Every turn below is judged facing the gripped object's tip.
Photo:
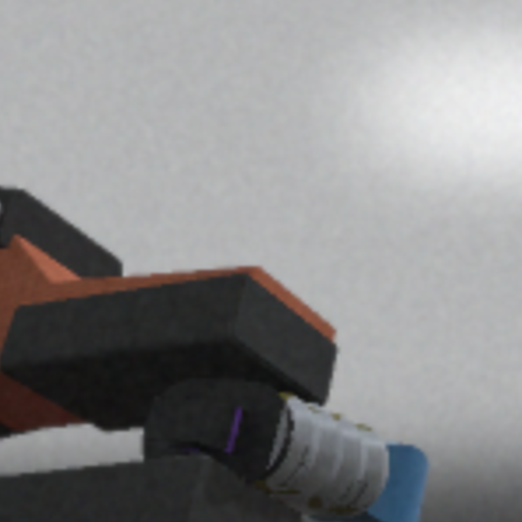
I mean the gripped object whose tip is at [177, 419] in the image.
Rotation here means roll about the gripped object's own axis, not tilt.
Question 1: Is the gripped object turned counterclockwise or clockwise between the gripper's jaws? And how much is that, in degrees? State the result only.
clockwise, 9 degrees
